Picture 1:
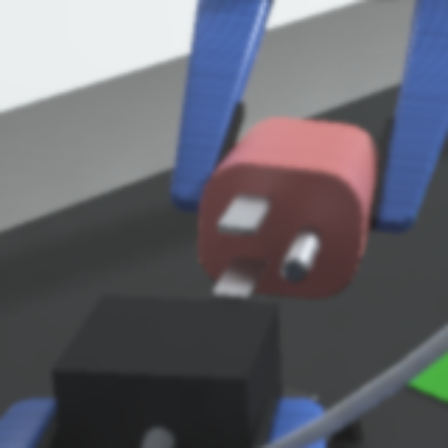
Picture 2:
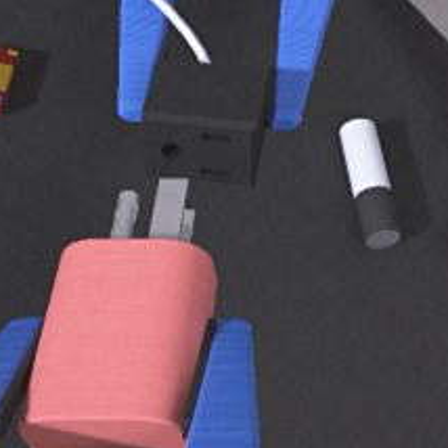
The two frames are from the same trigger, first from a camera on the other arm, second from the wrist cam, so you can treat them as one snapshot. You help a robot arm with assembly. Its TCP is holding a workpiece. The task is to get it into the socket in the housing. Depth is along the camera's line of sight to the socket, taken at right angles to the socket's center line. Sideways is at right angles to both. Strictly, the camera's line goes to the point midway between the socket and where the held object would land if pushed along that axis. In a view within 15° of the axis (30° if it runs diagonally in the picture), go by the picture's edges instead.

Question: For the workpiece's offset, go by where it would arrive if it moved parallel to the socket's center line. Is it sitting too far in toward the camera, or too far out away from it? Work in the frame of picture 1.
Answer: Too far in toward the camera

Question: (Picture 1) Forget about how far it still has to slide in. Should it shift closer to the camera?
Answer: No

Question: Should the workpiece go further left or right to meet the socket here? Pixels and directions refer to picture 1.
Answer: left

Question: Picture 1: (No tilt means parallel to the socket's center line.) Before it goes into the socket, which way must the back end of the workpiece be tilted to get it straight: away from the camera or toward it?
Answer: The back end must be tilted 9° toward the camera.
